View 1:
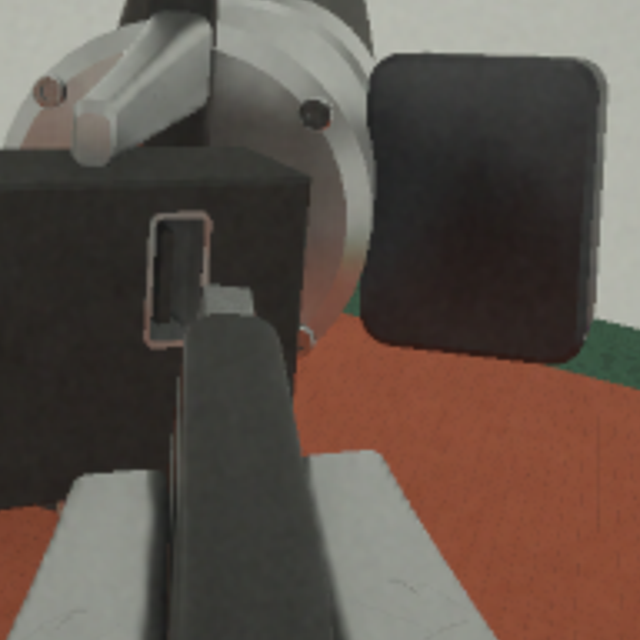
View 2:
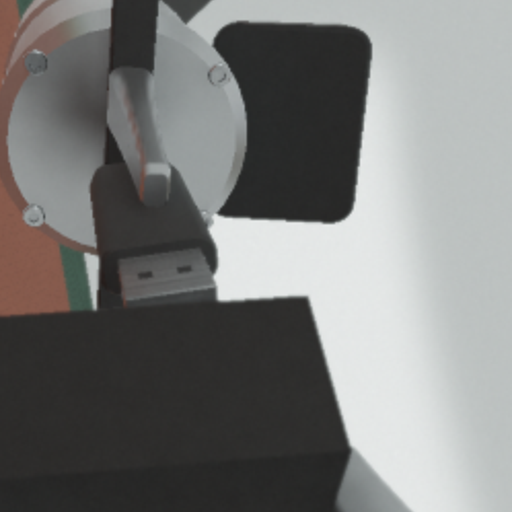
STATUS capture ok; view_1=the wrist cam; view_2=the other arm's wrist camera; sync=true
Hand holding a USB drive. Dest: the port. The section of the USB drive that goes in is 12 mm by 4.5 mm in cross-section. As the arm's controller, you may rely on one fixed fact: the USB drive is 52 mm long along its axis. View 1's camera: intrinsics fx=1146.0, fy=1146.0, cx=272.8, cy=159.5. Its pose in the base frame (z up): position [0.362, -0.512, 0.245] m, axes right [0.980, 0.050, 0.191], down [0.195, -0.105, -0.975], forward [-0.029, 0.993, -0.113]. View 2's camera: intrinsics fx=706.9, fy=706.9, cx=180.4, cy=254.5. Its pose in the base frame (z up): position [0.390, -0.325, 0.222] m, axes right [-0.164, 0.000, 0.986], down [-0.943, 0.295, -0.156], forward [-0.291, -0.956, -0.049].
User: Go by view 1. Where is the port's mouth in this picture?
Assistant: [177, 280]

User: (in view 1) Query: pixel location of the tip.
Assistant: [219, 345]

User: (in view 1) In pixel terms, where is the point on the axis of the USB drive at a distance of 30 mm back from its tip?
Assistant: [232, 533]

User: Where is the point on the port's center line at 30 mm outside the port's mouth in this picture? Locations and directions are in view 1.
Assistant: [313, 390]

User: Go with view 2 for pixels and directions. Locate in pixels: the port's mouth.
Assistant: [205, 379]

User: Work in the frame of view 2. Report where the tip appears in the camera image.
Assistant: [172, 307]

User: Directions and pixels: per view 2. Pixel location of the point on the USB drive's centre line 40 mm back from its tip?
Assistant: [139, 200]

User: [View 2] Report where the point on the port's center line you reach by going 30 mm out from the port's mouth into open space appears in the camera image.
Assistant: [183, 208]

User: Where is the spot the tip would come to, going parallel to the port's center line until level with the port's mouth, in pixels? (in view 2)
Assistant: [180, 381]

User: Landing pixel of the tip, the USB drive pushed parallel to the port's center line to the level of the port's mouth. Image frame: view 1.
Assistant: [176, 308]

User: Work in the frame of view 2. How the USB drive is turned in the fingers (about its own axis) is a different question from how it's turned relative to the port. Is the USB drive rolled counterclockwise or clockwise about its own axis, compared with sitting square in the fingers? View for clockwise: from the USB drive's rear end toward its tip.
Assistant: clockwise

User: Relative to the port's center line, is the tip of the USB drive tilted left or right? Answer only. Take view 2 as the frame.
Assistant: right

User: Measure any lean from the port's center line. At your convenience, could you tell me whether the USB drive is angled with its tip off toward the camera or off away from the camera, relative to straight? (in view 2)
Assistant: Toward

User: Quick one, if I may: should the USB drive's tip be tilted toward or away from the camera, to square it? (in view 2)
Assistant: Away

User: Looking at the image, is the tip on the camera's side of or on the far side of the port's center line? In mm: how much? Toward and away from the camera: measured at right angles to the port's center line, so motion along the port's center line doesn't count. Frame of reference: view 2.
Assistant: camera's side, 0.3 mm

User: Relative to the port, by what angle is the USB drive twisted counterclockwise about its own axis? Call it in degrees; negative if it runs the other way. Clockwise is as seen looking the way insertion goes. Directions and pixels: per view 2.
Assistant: -1.9

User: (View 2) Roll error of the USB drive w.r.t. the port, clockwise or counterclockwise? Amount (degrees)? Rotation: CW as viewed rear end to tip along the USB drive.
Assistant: clockwise, 1.9 deg

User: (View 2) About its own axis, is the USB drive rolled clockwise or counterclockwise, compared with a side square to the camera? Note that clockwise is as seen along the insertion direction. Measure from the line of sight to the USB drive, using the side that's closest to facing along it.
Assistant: counterclockwise

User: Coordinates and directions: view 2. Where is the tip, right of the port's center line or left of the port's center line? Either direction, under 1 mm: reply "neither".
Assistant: left
